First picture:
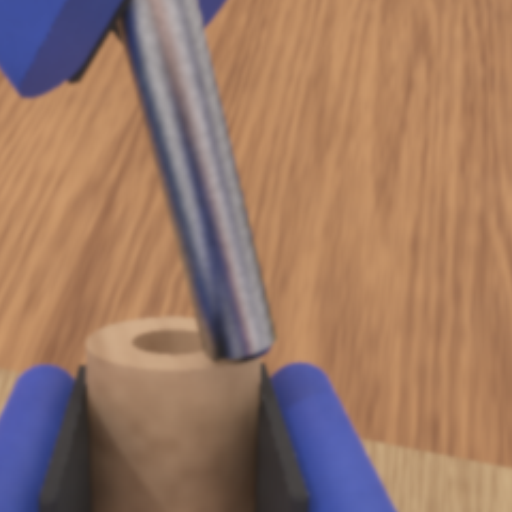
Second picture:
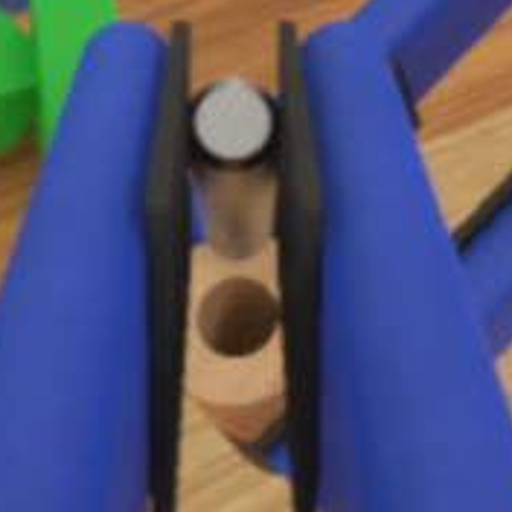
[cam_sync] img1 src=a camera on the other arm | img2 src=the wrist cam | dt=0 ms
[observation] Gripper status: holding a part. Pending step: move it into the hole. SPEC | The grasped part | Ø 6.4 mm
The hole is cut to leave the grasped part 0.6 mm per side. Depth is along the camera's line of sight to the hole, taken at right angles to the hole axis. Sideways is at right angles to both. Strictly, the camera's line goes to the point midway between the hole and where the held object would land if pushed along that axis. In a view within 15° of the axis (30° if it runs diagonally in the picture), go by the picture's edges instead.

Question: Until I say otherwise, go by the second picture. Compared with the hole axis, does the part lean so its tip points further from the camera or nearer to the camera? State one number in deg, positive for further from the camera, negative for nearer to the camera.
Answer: +14
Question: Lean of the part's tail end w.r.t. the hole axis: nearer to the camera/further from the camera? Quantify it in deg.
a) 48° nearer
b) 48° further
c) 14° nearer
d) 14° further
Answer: c
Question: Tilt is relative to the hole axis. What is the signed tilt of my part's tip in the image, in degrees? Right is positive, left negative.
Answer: -4°
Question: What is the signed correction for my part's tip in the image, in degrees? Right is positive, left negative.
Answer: 4°
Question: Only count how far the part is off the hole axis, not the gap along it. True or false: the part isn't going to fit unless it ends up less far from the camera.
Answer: True
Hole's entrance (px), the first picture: (173, 341)
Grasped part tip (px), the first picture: (242, 354)
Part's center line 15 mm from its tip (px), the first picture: (200, 183)
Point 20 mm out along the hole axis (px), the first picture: (173, 114)
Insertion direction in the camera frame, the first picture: [0.00, 0.94, 0.35]
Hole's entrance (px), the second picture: (237, 317)
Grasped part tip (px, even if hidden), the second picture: (236, 228)
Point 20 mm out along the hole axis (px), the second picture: (190, 244)
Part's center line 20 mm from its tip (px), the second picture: (235, 187)
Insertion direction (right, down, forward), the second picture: [0.17, 0.43, 0.89]
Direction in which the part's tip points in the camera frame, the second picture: [-0.01, 0.26, 0.97]
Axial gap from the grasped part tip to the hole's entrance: 0.7 mm
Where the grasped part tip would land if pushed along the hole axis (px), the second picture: (238, 230)
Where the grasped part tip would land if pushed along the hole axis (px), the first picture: (242, 361)
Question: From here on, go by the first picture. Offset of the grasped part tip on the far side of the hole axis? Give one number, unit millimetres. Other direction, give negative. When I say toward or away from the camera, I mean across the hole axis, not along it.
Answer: -5.5
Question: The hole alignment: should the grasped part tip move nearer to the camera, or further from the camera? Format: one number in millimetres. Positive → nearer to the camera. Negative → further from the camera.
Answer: -5.5
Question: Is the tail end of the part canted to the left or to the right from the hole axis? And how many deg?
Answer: Left, 15°
